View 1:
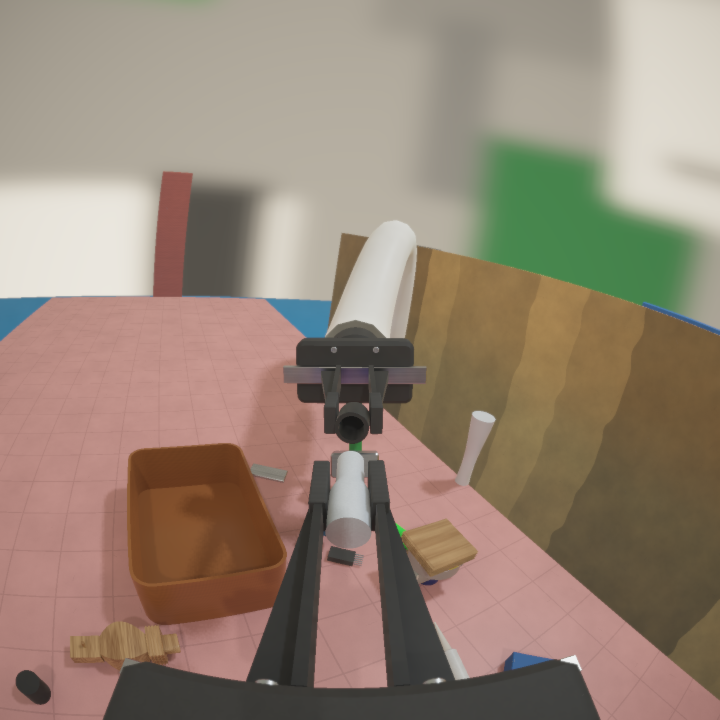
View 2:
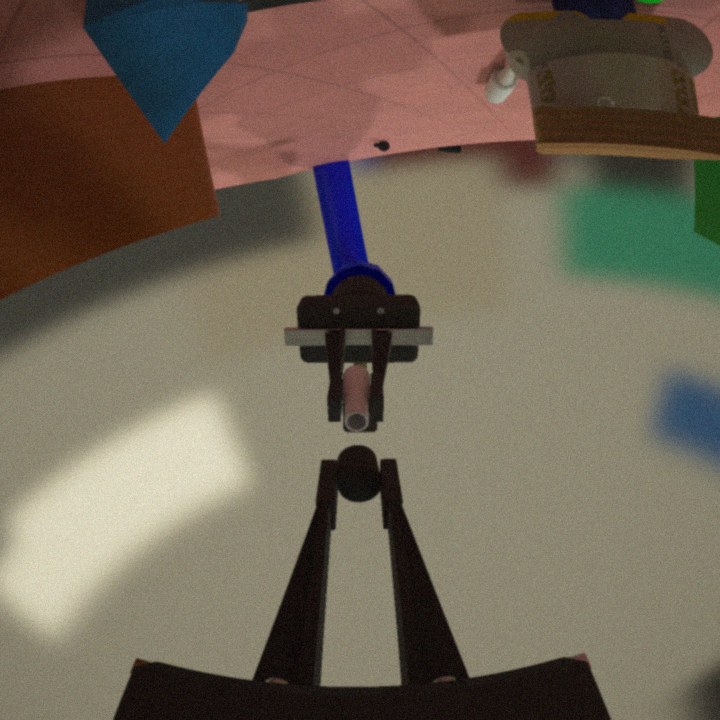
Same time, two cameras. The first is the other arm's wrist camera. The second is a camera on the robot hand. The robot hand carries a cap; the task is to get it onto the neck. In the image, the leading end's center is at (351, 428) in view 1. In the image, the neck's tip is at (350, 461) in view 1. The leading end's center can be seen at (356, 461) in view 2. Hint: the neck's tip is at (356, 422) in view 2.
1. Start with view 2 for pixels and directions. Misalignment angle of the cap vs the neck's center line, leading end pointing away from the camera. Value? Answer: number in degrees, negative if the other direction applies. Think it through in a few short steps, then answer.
Leading end at (356, 461)
10 mm back along its center line: (358, 473)
If it were straight, that would be at (357, 476)
The difference has a component of 2.5 px nearer to the camera
At about 1.63 px/mm, that's 2.5 / 1.63 = 1.5 mm
Its rear end leans asin(1.5 / 10) = 9° that way, so its leading end points further from the camera
Answer: 9

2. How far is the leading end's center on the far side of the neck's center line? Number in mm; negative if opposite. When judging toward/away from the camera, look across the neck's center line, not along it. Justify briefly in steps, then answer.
Leading end at (356, 461), neck at (356, 422)
Gap along the axis ≈ 28.2 mm
Pushed straight on, it lands at (356, 425)
Its miss has a component of 3.5 px further from the camera
Scale that way ≈ 1.56 px/mm
Offset = 3.5 / 1.56 = 2.2 mm
Answer: 2.2
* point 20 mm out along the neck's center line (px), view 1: (351, 439)
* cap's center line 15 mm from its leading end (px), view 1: (353, 419)
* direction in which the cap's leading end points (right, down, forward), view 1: [-0.08, 0.17, -0.98]
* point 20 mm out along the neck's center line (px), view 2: (356, 446)
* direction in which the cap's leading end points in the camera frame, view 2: [-0.05, -0.29, 0.95]
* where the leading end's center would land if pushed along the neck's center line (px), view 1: (350, 457)

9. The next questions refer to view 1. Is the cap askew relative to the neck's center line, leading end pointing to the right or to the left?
left

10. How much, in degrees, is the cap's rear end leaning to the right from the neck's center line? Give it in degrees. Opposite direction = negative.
4

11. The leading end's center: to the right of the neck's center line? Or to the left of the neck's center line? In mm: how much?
left, 0.1 mm
